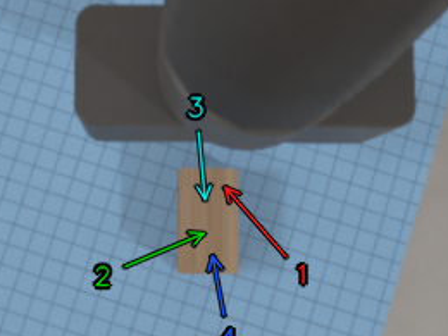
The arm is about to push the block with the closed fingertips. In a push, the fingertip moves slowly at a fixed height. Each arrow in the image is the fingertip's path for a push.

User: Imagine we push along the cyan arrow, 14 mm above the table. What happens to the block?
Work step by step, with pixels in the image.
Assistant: The push goes from (198, 131) to (205, 199).
In the image, it goes mostly down.
The center of mass is at (206, 220).
The push's line passes through the center of mass.
Pushing down, through the center of mass, slides it with almost no turn.
Answer: It slides along with almost no turn.
